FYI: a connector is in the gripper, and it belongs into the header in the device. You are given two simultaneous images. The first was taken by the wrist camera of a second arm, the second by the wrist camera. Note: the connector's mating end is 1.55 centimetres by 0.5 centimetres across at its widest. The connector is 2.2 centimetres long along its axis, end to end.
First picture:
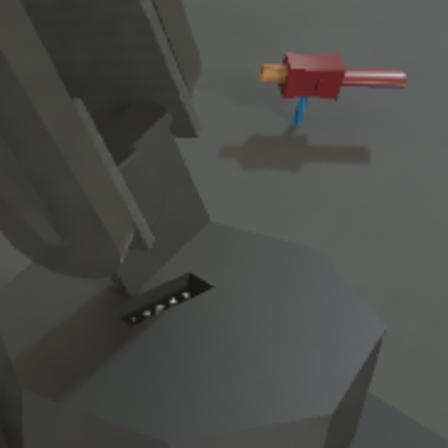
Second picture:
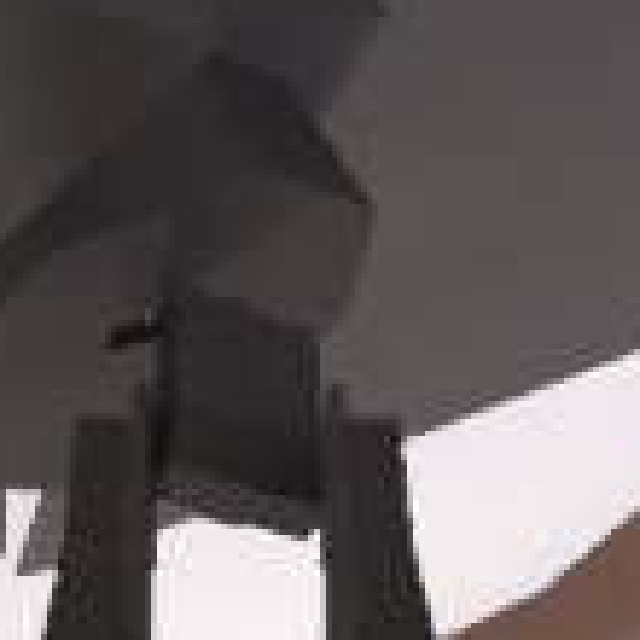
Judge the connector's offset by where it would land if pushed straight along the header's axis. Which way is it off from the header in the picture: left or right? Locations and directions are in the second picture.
Right
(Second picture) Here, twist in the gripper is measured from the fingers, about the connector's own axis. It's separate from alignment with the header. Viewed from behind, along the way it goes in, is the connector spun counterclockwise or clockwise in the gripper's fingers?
clockwise
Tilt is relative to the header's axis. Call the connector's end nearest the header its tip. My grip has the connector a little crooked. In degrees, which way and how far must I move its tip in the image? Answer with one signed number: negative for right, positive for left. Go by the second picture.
23°
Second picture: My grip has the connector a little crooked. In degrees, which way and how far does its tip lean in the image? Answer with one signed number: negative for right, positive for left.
-23°
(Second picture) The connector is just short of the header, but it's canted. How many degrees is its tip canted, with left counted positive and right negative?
-23°
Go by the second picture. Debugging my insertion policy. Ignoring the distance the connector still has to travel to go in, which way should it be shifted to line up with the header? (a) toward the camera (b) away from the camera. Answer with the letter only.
b
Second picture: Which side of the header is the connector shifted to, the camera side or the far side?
The camera side, 1.2 mm.
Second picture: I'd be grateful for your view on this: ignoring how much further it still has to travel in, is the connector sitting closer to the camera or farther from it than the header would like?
closer
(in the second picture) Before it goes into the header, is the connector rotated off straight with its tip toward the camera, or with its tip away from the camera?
It's rotated with its tip away from the camera.
